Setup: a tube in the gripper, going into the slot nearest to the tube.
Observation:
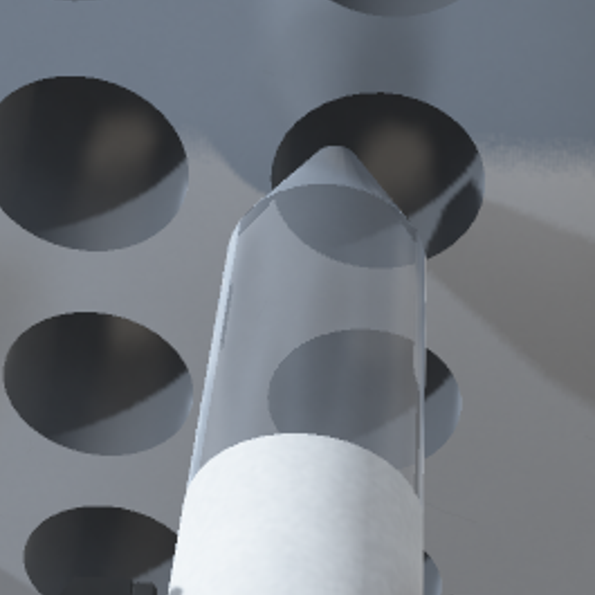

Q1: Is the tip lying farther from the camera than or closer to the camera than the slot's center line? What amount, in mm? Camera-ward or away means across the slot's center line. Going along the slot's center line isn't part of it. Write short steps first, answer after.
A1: Tip at (335, 164), slot at (377, 183)
Gap along the axis ≈ 0.1 mm
Pushed straight in, it lands at (335, 163)
Its miss has a component of 17.0 px closer to the camera
Scale that way ≈ 8.13 px/mm
Offset = 17.0 / 8.13 = 2.1 mm
Answer: 2.1 mm closer
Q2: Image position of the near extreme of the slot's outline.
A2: (385, 92)
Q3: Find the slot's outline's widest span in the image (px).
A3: 213
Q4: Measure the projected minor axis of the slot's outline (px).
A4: 174
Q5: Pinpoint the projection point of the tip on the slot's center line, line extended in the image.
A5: (377, 184)
